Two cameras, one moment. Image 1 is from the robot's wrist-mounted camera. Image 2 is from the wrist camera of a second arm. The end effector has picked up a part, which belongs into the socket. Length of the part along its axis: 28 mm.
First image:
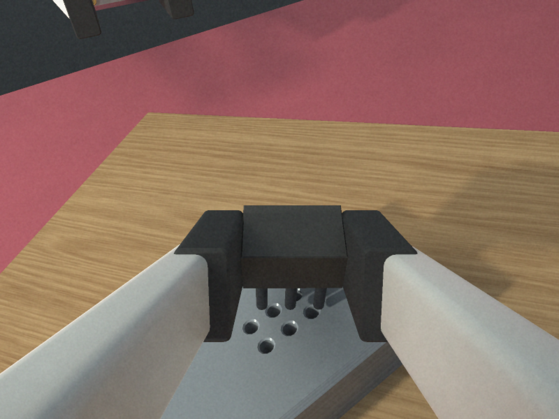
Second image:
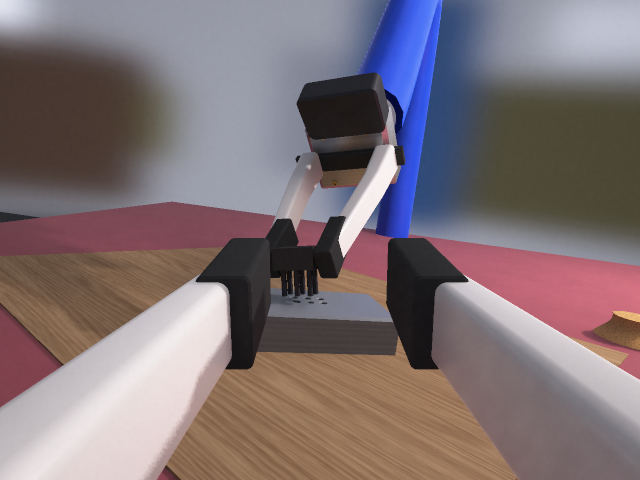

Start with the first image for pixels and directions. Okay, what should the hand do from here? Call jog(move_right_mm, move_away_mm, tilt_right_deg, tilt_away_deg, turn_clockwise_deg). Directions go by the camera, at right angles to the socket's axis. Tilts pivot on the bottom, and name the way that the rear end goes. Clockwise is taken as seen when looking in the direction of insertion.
jog(-4.7, -4.9, -11, 6, -35)
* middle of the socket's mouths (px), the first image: (281, 319)
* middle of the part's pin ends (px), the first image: (289, 293)
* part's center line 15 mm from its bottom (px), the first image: (291, 261)
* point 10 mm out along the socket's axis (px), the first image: (274, 299)
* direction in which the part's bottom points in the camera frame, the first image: [-0.02, 0.68, 0.73]
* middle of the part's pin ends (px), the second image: (300, 294)
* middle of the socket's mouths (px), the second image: (308, 300)
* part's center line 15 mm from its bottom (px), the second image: (298, 269)
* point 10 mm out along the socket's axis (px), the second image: (310, 283)
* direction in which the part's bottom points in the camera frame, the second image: [0.06, 1.00, 0.02]
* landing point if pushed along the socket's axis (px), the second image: (299, 301)
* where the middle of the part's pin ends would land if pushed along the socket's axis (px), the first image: (292, 300)
